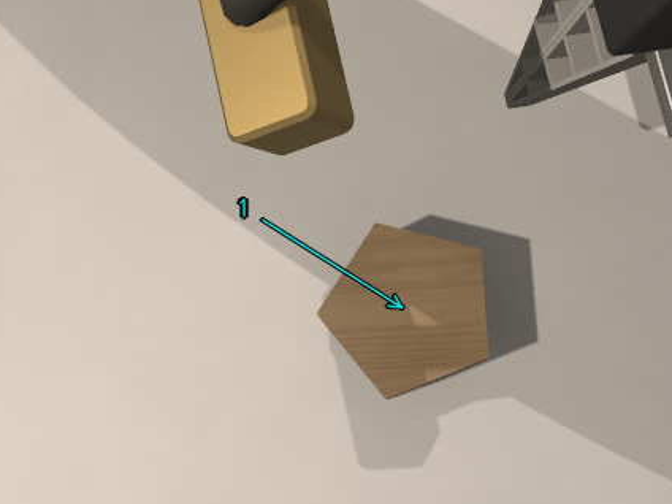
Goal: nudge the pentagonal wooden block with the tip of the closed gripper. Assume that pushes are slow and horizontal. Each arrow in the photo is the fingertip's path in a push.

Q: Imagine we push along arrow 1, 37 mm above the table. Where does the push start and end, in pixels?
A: From [262, 219] to [401, 307]

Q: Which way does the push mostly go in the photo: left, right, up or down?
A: right

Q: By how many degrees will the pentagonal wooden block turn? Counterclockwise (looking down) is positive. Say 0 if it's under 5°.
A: 0
